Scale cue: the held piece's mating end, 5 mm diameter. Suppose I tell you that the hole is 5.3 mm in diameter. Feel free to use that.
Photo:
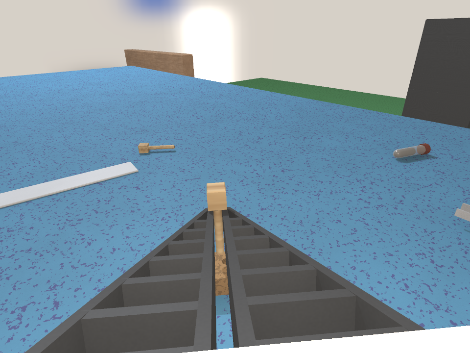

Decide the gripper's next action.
Move the held piece 3.4 mm right and 0.6 mm towards the camera. Then slide it straight in.
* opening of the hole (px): [226, 261]
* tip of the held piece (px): [220, 252]
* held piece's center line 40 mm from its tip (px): [216, 197]
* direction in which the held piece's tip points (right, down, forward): [0.03, 0.89, 0.46]
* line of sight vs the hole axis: 46°
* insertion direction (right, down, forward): [0.02, 0.89, 0.46]
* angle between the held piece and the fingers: 73°
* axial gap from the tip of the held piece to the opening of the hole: 7.2 mm
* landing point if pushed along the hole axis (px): [220, 261]
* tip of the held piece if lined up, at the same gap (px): [225, 252]
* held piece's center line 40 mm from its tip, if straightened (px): [217, 197]
